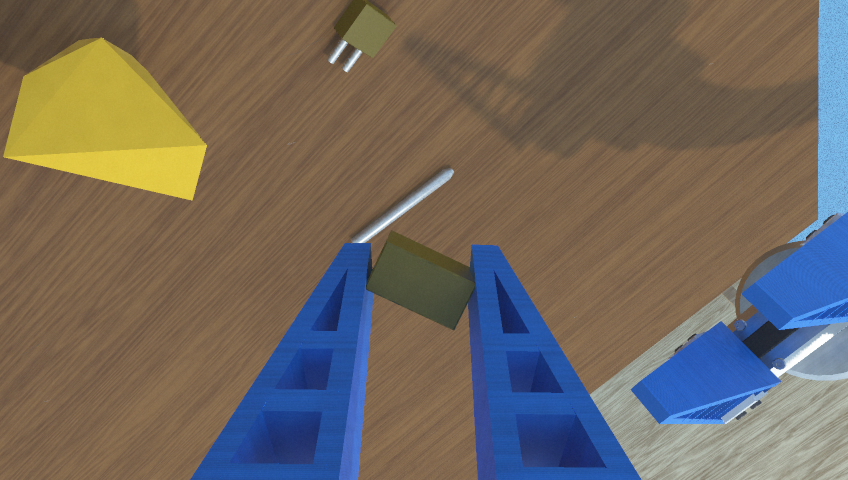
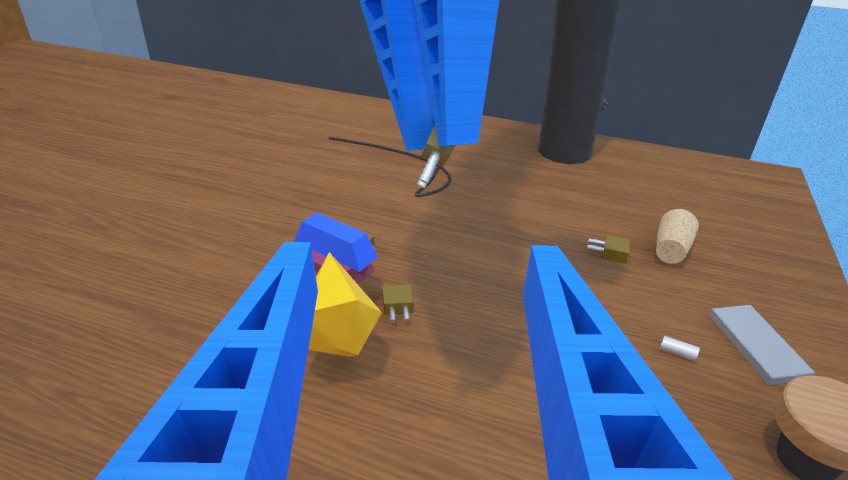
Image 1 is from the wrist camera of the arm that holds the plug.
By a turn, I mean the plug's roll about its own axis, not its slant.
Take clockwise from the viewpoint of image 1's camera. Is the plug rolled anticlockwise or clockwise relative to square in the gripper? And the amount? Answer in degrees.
Clockwise, 25°

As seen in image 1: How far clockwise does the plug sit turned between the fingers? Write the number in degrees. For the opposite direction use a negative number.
25
